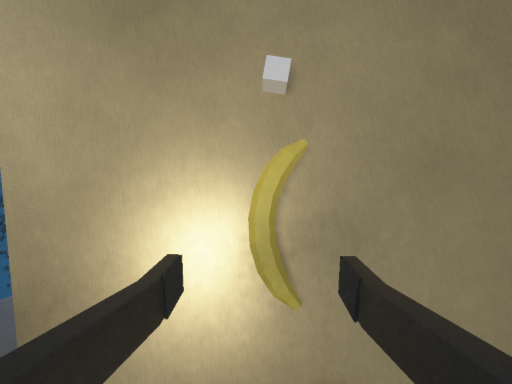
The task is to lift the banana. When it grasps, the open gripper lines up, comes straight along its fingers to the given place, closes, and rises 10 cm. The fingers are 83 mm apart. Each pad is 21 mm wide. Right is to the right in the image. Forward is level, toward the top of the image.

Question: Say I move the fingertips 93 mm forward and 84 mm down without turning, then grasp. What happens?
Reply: The fingers miss it, and close on air.

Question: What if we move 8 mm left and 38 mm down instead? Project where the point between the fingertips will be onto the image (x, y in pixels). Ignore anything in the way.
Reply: (249, 262)

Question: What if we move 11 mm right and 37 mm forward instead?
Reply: (281, 204)

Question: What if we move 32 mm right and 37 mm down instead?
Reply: (308, 262)

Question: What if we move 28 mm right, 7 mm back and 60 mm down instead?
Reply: (297, 266)

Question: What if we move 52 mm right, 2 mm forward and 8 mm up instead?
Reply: (364, 273)

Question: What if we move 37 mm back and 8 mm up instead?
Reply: (260, 356)

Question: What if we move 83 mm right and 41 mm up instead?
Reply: (486, 297)
